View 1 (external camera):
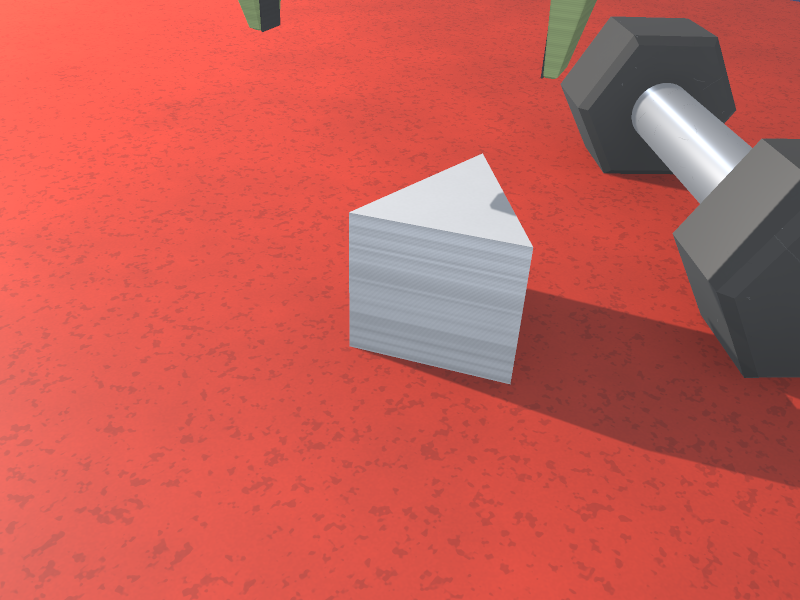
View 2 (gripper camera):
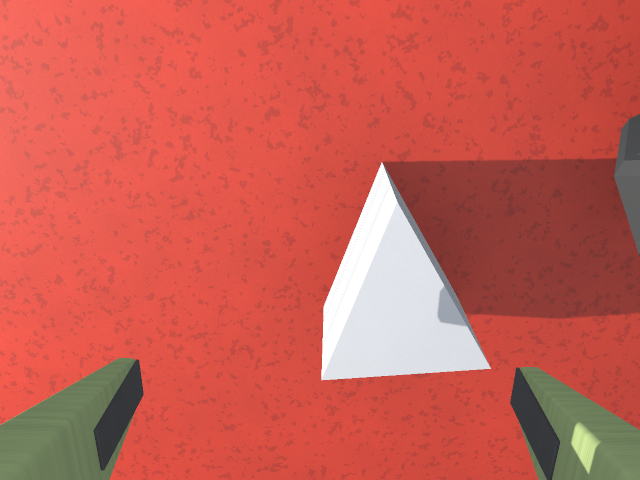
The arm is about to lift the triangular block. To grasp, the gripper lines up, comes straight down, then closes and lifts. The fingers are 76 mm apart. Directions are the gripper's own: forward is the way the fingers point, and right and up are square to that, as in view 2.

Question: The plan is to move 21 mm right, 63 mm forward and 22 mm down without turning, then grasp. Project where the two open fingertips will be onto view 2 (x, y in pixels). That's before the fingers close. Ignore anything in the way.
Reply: (277, 319) and (507, 323)

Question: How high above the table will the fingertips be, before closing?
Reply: 15 mm

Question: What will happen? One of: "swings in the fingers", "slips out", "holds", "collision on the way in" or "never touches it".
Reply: holds

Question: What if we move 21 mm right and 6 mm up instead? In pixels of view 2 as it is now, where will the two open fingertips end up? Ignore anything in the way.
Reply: (242, 354) and (623, 362)

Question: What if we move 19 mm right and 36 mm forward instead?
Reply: (257, 297) and (541, 302)

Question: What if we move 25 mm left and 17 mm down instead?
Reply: (36, 441) and (384, 449)

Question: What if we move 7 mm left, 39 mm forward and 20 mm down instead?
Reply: (171, 352) and (435, 358)

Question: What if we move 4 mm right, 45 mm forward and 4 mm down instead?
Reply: (210, 294) and (476, 299)

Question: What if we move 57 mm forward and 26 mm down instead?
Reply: (209, 338) and (445, 343)
